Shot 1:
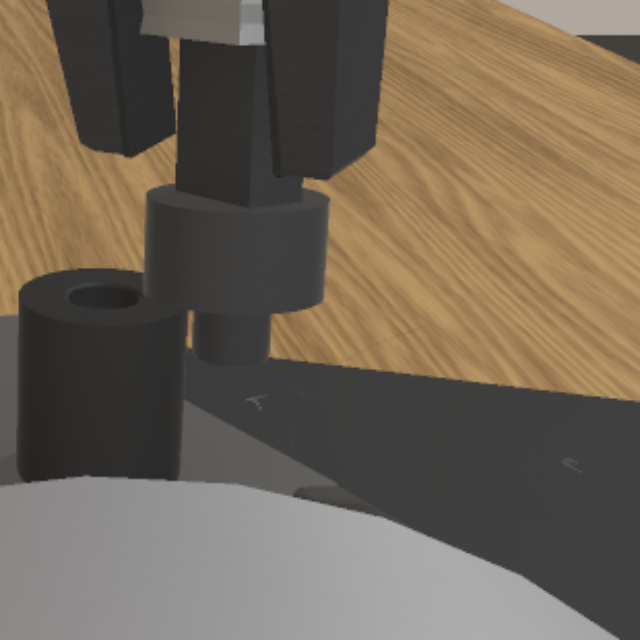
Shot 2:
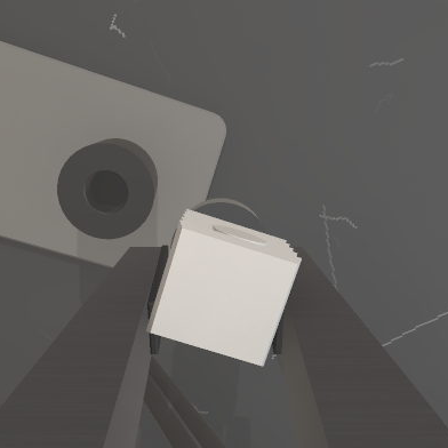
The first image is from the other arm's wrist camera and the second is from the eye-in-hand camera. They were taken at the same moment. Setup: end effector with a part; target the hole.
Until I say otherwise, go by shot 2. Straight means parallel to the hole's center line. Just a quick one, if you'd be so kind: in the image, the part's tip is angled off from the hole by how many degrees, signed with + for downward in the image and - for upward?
+5°
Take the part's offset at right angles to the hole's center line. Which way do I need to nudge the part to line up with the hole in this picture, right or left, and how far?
Left, 28.8 mm
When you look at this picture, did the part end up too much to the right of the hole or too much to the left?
right
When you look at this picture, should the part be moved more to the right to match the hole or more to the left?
left
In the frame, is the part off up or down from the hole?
down
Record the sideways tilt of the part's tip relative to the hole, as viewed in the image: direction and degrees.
Right, 4°
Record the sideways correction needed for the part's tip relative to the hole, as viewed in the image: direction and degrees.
Left, 4°
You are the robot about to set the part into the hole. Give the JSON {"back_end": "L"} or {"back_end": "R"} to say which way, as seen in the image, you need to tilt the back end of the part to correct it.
{"back_end": "R"}
